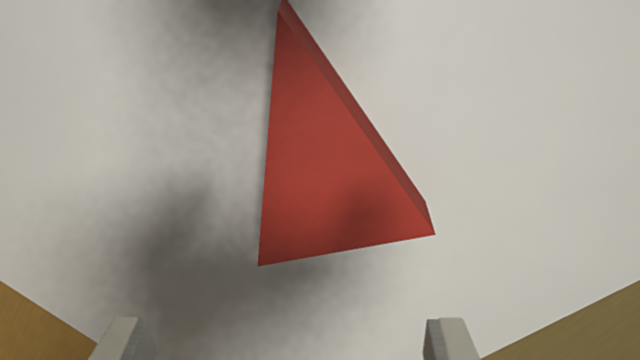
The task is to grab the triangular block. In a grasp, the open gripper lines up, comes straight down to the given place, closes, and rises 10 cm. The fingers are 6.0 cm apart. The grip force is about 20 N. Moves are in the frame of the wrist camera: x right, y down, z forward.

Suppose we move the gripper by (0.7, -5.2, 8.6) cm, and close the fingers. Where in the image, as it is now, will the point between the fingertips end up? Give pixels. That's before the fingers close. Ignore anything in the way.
(319, 134)

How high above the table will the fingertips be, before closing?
1.3 cm

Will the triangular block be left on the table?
No.

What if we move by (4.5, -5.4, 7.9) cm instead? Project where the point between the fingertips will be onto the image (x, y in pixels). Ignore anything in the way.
(419, 127)

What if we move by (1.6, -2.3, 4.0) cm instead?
(349, 218)
